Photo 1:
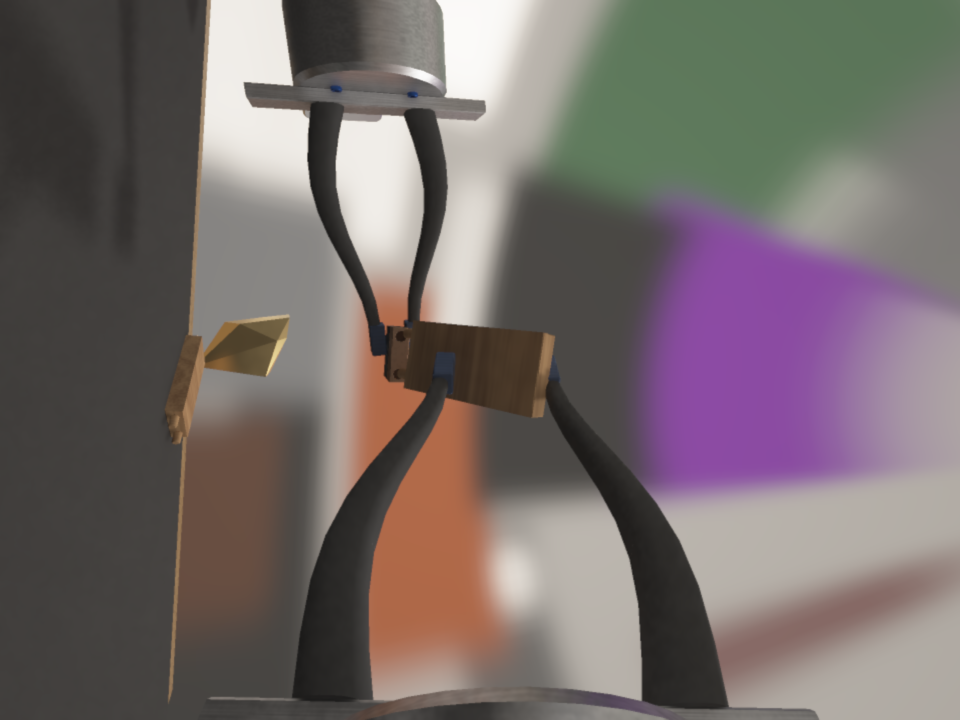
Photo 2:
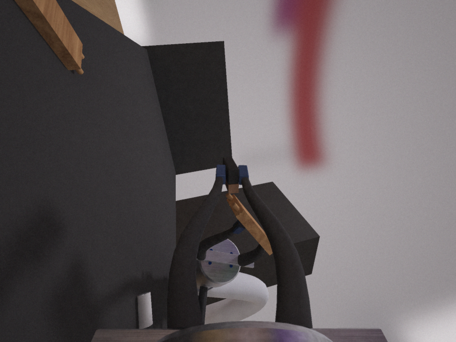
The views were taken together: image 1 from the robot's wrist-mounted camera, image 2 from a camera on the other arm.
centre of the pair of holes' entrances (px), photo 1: (399, 355)
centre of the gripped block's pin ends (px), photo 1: (403, 353)
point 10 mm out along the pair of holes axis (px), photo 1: (402, 357)
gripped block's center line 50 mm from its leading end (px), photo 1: (485, 366)
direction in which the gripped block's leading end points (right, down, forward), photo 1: [-0.81, -0.12, 0.57]
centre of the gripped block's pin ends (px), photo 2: (230, 199)
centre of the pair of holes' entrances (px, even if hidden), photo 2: (230, 185)
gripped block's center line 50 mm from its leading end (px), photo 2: (255, 228)
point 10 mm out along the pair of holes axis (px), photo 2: (230, 194)
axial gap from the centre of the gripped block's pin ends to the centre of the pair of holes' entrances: 1.35 cm
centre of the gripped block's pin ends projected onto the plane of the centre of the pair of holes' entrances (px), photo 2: (230, 186)
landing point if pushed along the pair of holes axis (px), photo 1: (398, 350)

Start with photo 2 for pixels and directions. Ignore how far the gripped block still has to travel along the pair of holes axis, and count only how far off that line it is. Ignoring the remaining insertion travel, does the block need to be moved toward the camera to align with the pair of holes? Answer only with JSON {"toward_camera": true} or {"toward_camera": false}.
{"toward_camera": false}

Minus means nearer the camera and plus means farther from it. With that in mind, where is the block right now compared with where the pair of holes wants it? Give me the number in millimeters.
-2.7 mm

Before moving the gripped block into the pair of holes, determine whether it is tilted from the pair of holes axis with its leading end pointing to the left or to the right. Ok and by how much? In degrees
left, 33.1°

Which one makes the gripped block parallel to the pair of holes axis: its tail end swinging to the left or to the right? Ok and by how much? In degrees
left, 33.1°

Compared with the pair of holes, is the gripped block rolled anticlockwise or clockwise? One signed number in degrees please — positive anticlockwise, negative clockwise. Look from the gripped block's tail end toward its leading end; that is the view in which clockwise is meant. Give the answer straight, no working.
-6.2

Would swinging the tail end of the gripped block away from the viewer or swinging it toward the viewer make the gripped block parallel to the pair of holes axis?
toward

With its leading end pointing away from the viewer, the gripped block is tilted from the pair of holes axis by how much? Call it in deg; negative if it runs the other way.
-7.5

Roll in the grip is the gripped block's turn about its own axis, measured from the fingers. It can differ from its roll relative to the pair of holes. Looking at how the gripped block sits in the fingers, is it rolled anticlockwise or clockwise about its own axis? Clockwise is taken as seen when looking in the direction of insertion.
clockwise
